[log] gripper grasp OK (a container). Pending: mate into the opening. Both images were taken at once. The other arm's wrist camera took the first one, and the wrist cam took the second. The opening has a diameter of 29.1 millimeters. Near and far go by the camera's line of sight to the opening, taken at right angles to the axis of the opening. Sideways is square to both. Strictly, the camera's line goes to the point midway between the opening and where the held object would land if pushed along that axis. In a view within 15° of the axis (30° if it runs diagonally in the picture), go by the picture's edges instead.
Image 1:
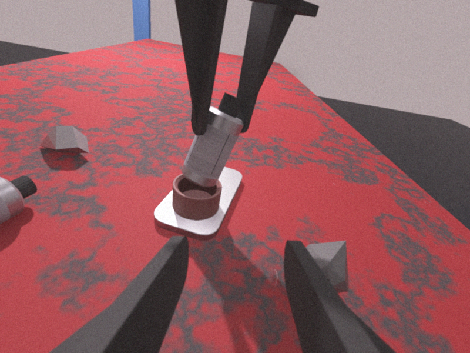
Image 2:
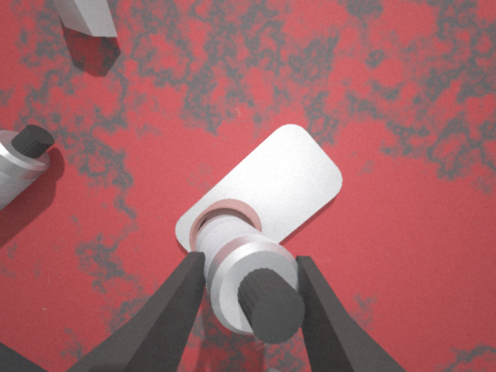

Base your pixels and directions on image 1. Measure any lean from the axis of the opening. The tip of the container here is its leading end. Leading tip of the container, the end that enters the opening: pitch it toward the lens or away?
Away
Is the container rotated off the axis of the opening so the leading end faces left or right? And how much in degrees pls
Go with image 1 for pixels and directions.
Left, 17°
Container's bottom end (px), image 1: [198, 178]
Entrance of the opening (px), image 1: [197, 184]
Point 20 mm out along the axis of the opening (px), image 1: [200, 160]
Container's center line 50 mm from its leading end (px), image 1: [226, 114]
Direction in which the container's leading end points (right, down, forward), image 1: [-0.42, 0.87, 0.26]
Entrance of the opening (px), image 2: [225, 240]
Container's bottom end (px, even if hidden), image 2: [223, 242]
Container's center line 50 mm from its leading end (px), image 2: [260, 290]
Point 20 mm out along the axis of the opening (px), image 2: [217, 256]
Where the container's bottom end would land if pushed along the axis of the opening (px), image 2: [225, 239]
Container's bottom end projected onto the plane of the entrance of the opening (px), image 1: [197, 183]
